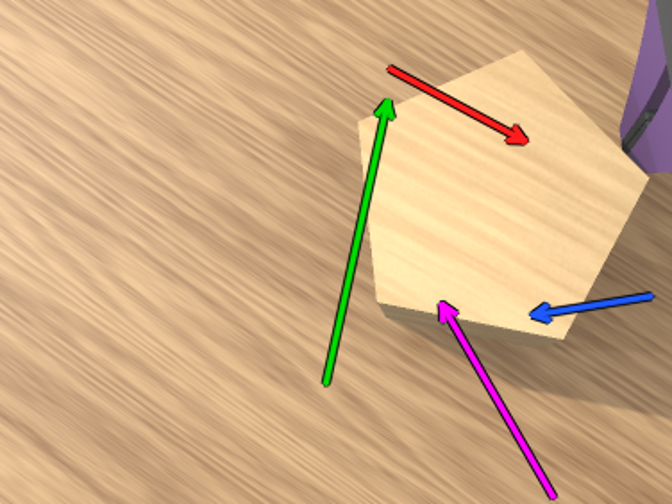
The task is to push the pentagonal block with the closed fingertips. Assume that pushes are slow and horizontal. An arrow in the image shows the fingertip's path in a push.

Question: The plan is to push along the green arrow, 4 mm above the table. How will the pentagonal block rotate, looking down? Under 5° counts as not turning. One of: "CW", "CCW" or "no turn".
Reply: CW
